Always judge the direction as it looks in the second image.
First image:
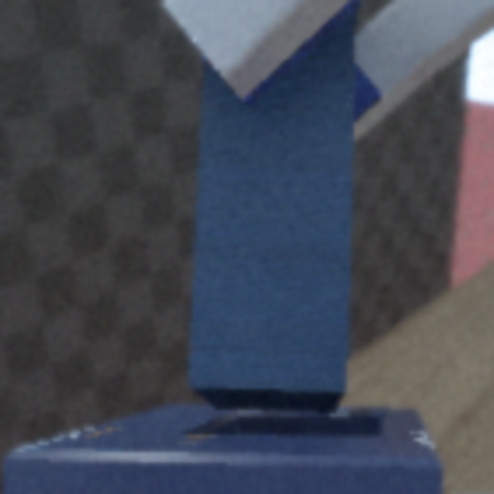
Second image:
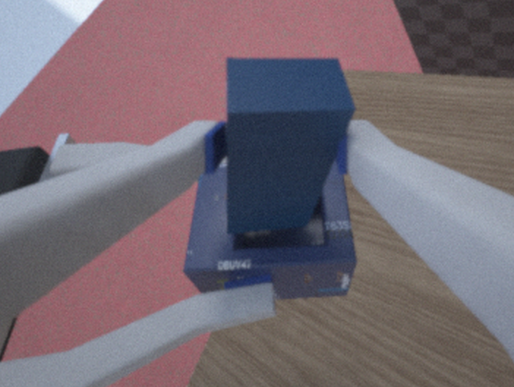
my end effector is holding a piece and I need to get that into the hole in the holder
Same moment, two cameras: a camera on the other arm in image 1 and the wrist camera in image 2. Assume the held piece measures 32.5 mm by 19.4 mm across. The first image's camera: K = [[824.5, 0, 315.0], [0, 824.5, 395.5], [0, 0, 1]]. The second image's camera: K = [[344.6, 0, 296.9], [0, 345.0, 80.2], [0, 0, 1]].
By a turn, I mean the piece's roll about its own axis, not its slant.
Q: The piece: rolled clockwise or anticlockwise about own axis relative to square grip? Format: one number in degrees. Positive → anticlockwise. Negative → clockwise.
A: 9
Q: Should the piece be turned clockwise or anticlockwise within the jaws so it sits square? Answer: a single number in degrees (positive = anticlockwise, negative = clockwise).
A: -9
